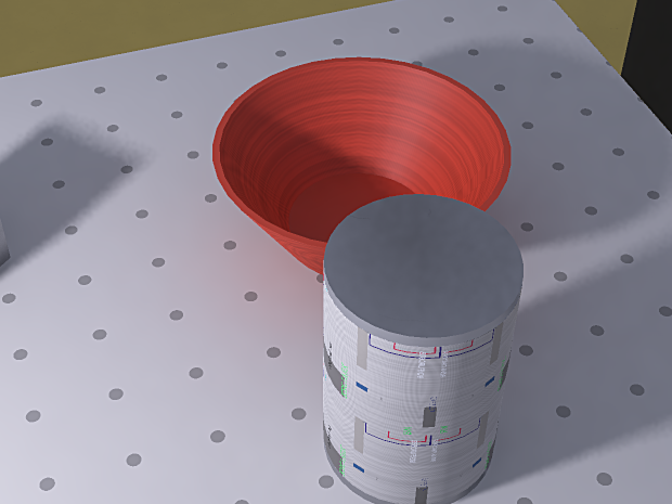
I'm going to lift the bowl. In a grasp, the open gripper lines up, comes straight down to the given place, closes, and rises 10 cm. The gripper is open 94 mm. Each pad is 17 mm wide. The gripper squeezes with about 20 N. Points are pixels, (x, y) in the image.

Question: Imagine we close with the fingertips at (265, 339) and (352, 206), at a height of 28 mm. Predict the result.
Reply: It swings in the fingers, since they grip too far from its center of mass.
